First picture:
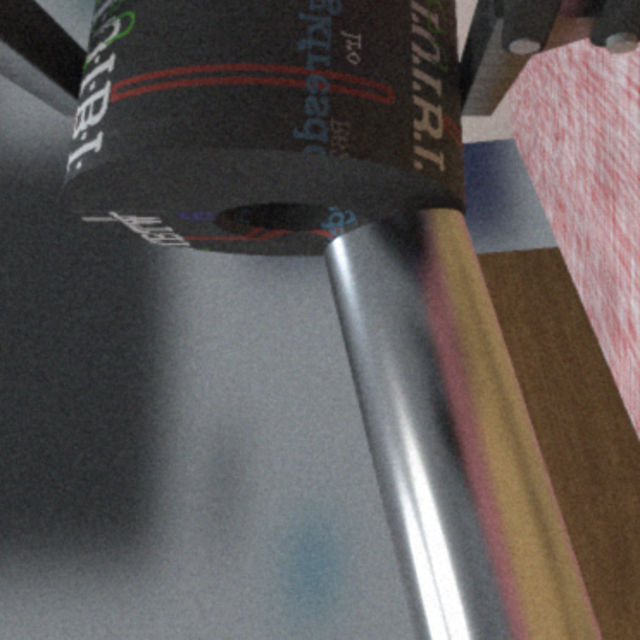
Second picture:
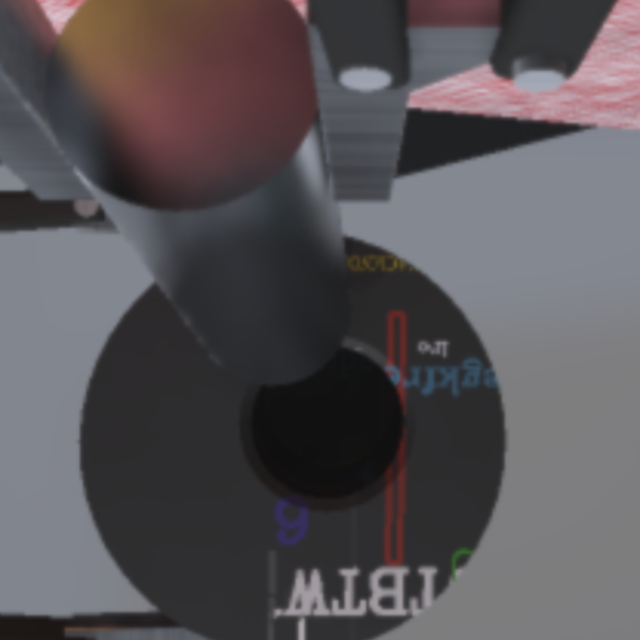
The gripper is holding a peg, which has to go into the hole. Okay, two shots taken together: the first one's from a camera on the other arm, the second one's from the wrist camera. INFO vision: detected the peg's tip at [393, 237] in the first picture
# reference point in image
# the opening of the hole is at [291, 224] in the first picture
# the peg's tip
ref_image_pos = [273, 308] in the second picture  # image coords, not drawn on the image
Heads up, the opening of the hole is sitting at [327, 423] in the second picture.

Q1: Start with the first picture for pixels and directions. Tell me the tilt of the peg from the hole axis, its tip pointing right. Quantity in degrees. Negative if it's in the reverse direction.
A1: -14.7
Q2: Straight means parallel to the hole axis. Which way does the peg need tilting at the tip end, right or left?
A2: Right
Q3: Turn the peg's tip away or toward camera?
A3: toward
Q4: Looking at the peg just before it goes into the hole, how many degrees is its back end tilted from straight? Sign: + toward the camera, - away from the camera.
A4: +3.2°
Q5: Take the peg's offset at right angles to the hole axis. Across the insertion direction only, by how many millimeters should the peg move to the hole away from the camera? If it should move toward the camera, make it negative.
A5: +11.1 mm
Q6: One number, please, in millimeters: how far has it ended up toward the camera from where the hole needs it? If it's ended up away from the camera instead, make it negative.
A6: +11.1 mm
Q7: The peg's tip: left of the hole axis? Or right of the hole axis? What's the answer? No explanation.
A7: Right
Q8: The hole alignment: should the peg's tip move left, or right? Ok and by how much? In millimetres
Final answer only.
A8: Left, 20.7 mm
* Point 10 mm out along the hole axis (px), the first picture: [289, 271]
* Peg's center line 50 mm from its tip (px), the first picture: [473, 519]
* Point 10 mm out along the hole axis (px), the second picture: [327, 429]
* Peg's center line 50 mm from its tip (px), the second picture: [240, 224]
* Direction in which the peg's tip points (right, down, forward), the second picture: [-0.03, 0.29, 0.96]
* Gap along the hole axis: 5.2 mm
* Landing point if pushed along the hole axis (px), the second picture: [275, 307]
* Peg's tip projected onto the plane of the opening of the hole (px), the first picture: [393, 211]
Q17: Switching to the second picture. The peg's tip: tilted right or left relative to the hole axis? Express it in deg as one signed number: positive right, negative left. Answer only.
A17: +2.1
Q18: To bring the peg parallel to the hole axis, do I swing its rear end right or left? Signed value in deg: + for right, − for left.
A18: +2.1
